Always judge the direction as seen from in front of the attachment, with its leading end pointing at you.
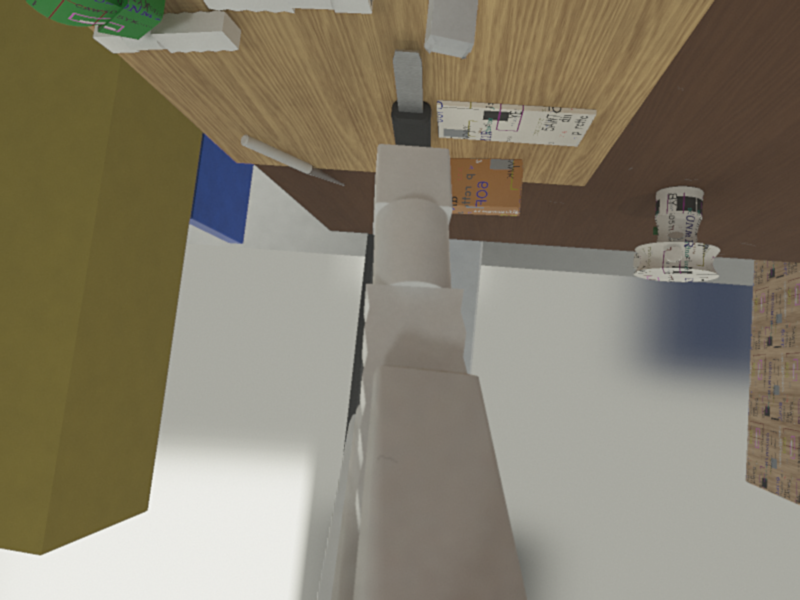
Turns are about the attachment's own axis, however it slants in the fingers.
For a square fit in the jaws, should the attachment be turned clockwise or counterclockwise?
counterclockwise
